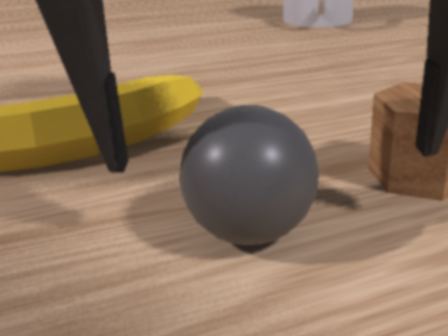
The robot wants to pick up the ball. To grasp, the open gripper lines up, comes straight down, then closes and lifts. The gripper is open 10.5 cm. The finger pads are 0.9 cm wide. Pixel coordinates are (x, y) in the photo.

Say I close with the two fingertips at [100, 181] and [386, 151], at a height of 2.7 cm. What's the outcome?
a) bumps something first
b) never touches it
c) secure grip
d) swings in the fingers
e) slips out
c
